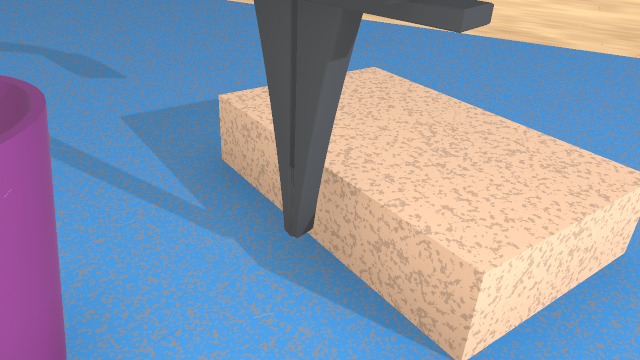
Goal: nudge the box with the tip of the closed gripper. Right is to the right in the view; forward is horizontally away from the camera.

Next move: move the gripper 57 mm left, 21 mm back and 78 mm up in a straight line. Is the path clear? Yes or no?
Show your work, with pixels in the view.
Path of the gripper's tip: (298, 231) to (127, 64)
Height above the table: 17 mm to 95 mm
Nothing is in the way.
Answer: Yes
